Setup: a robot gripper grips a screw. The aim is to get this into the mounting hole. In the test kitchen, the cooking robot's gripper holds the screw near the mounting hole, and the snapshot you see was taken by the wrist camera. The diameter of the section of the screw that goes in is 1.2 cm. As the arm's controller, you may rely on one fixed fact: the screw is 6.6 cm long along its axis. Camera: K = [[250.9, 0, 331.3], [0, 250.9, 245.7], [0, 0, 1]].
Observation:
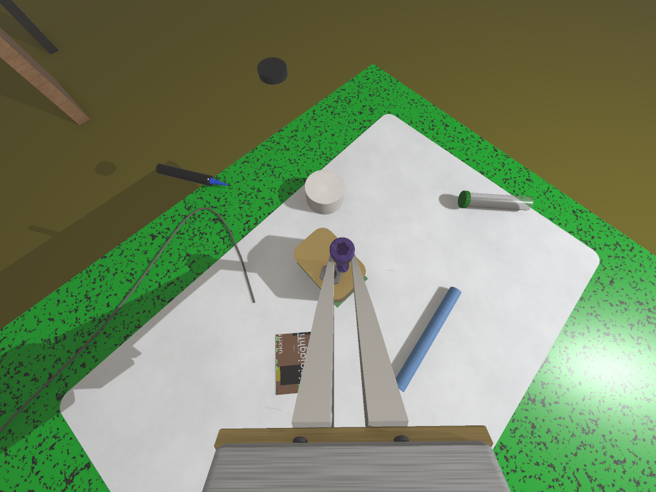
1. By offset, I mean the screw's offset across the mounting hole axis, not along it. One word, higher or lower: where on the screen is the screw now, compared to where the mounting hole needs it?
higher

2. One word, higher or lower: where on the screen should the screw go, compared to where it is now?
lower

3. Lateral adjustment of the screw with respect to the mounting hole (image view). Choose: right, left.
Left

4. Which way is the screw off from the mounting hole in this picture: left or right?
right

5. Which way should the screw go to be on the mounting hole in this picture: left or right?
left
